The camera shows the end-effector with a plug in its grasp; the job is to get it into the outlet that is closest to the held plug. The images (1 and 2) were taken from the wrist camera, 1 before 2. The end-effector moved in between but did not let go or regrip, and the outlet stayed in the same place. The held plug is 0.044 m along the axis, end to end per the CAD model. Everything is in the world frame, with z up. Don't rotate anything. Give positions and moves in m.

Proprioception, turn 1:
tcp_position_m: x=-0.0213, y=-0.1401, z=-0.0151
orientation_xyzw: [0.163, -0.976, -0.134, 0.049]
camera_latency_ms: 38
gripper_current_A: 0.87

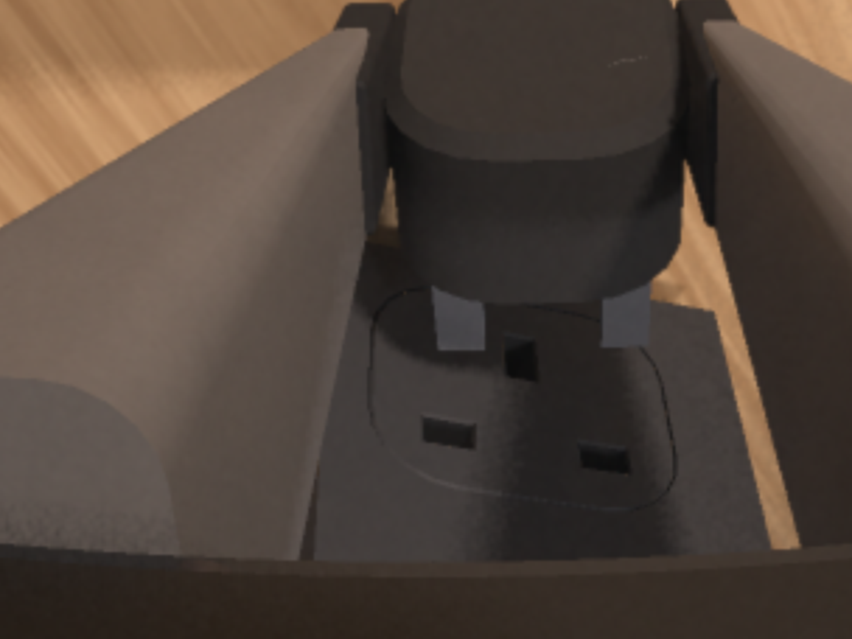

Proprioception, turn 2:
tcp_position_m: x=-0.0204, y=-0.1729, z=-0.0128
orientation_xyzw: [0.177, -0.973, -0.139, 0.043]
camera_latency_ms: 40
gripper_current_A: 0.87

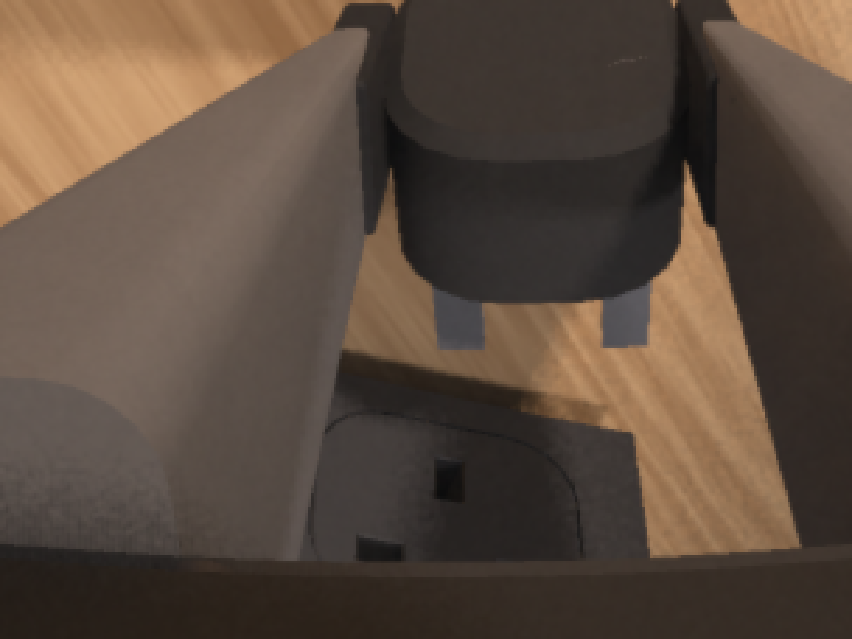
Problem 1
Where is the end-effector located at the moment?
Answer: x=-0.0204, y=-0.1729, z=-0.0128
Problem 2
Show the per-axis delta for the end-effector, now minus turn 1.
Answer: x=0.0009, y=-0.0328, z=0.0023
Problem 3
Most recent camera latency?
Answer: 40 ms
